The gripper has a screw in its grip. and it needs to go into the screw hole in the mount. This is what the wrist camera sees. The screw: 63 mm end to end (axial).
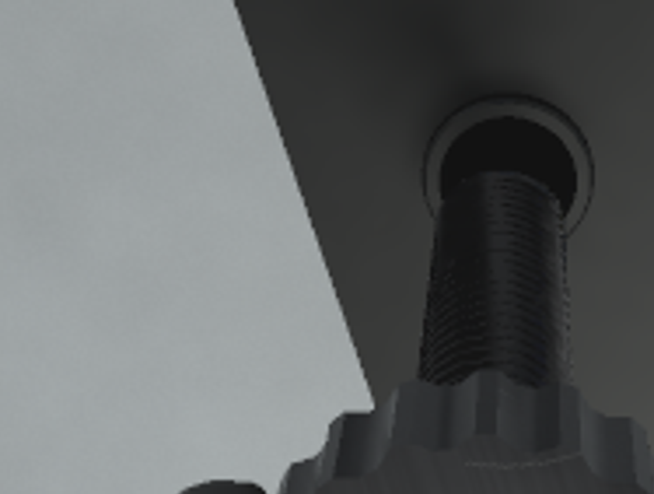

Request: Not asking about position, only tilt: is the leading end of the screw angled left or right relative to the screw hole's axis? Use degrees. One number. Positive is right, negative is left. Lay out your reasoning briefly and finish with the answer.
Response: Leading end at (500, 228)
30 mm back along its center line: (493, 386)
If it were straight, that would be at (493, 386)
The difference has a component of 0.0 px right
At about 13.26 px/mm, that's 0.0 / 13.26 = 0.0 mm
Its back end leans asin(0.0 / 30) = 0° that way
So: 0

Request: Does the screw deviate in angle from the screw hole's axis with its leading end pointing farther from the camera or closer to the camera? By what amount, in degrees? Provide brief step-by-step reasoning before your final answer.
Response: If it were straight, the screw would be seen about 23° from end-on
It's seen about 23° from end-on
Its back end leans 23 - 23 = 0°
So: 0°

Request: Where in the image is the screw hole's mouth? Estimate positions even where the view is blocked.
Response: (507, 181)

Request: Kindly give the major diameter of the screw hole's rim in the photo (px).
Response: 138

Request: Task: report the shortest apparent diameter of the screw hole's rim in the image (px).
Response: 128

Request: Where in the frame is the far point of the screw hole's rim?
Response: (505, 245)

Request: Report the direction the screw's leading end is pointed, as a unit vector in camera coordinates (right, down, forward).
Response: [0.00, -0.27, 0.96]

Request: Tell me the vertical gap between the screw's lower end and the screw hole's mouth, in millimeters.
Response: 10.5

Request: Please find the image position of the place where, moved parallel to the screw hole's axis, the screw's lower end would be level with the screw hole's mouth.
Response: (502, 184)

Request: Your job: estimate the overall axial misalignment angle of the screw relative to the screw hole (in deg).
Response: 0
